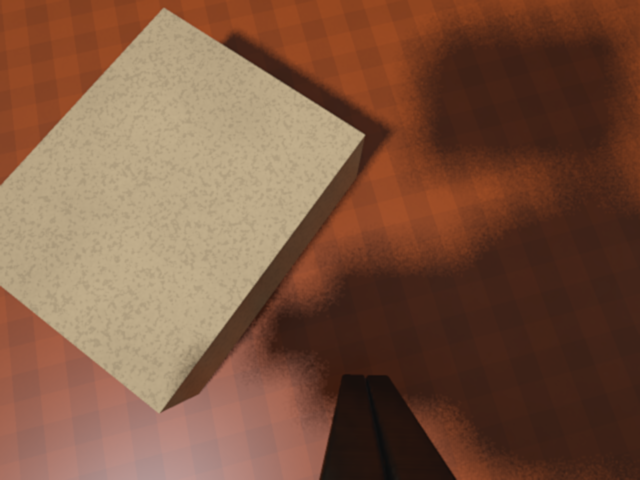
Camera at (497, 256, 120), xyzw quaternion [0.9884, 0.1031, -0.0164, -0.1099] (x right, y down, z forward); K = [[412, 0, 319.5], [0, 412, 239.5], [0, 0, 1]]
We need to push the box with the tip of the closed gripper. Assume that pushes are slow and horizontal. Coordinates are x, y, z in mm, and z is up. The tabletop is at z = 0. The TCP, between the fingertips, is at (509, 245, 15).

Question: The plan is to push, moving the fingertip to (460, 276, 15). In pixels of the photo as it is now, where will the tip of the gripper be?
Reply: (203, 227)

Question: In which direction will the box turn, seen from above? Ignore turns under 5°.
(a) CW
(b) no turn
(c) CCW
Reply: b
